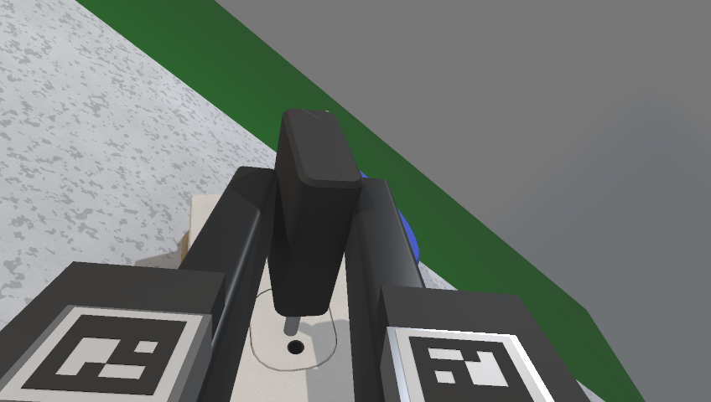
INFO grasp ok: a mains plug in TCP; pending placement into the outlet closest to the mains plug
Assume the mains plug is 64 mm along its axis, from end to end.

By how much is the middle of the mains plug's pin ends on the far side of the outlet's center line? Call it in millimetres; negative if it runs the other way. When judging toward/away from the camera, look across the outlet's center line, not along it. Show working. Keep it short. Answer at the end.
Tip at [286, 308], outlet at [292, 324]
Gap along the axis ≈ 14.7 mm
Pushed straight in, it lands at [284, 336]
Its miss has a component of 11.3 px to the near side
Scale that way ≈ 2.32 px/mm
Offset = 11.3 / 2.32 = 4.9 mm
Final answer: -4.9
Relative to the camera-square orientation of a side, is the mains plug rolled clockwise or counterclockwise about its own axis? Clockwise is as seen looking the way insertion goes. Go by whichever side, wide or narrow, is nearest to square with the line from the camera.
Counterclockwise
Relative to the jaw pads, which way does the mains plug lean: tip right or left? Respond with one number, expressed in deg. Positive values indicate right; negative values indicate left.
-6
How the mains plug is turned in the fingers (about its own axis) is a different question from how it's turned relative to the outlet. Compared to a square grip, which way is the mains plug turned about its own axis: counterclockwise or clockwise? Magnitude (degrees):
Counterclockwise, 13°
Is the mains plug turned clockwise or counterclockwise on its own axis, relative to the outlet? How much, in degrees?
Counterclockwise, 1°
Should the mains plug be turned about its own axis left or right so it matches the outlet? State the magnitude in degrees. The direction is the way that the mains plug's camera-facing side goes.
Left, 1°
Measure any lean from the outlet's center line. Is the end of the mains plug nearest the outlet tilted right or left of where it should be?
left
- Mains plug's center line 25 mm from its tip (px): [297, 253]
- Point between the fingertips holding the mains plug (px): [311, 205]
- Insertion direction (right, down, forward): [-0.12, 0.79, 0.60]
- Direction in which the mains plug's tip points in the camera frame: [-0.22, 0.79, 0.57]
